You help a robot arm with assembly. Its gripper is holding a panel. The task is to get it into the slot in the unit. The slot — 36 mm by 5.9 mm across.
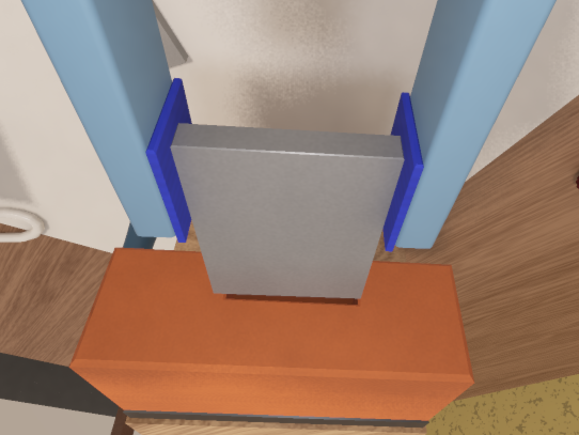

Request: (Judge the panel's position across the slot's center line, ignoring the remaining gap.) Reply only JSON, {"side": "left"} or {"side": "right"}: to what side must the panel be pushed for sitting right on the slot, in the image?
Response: {"side": "right"}

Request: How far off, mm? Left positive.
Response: 1.2 mm

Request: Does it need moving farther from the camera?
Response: Yes.

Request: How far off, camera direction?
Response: 4.8 mm too close to the camera.

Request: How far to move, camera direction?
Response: 4.8 mm away from the camera.
